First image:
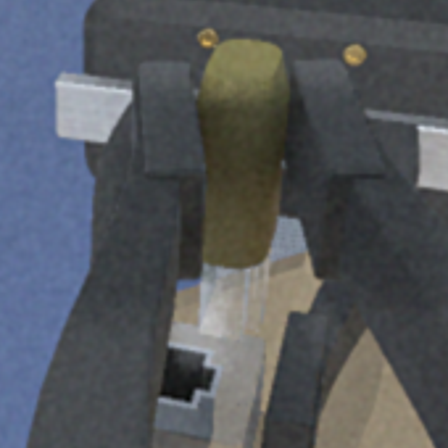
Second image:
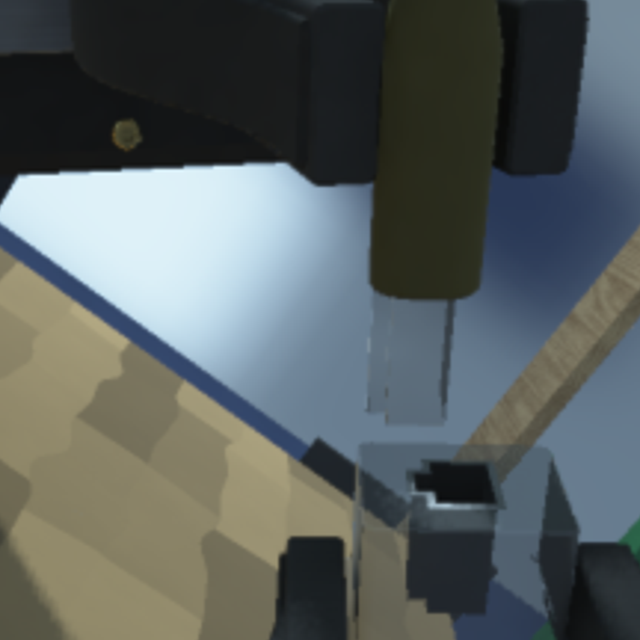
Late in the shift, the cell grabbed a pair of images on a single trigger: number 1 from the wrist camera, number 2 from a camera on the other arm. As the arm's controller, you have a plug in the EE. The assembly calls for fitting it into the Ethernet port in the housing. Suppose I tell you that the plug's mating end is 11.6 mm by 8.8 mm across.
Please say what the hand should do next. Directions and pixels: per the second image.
Shift the plug 6.5 mm right and 4.3 mm to the far side. Then push it straight in.
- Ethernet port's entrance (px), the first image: [177, 373]
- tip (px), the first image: [227, 314]
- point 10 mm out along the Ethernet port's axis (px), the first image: [179, 326]
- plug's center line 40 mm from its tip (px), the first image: [242, 91]
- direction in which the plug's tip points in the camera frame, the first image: [0.04, 0.85, 0.53]
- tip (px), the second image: [413, 407]
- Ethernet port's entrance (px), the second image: [462, 483]
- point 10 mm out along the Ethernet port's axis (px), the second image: [469, 406]
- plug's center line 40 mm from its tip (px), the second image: [440, 31]
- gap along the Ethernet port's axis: 11.1 mm
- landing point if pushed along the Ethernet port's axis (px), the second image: [407, 494]
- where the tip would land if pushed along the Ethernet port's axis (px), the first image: [224, 367]
